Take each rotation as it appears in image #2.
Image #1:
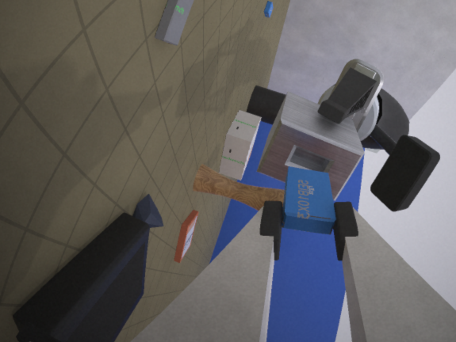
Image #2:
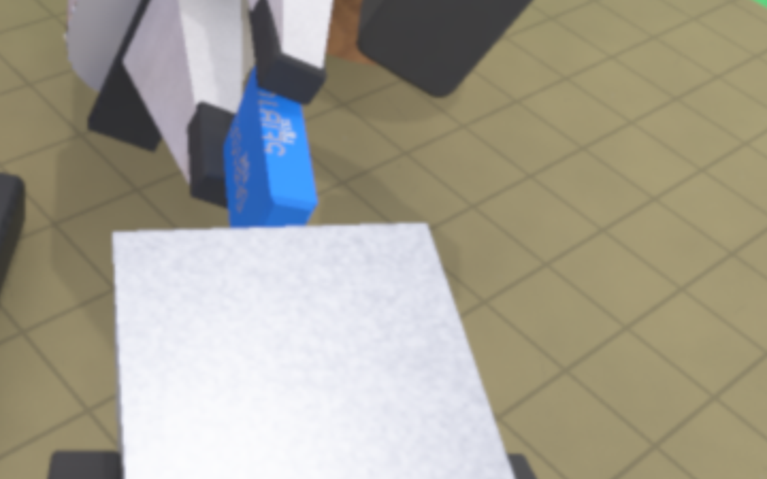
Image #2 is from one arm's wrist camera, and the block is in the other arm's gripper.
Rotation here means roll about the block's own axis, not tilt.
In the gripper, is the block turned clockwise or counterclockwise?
Counterclockwise
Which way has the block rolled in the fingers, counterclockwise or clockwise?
Counterclockwise
